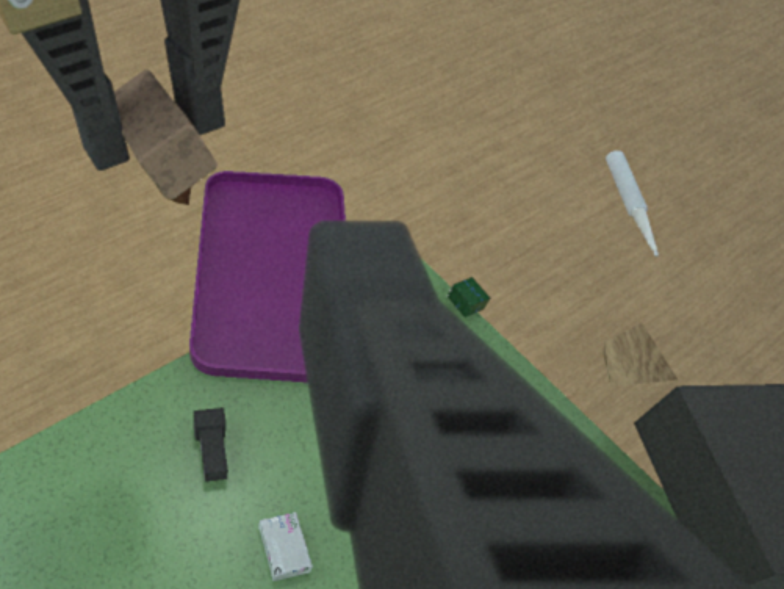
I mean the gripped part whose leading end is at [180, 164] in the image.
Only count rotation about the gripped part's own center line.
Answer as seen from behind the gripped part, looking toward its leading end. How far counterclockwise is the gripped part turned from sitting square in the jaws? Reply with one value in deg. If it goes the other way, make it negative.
-20.5
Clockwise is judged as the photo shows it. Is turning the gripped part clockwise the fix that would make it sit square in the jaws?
yes
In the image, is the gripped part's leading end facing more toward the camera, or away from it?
toward
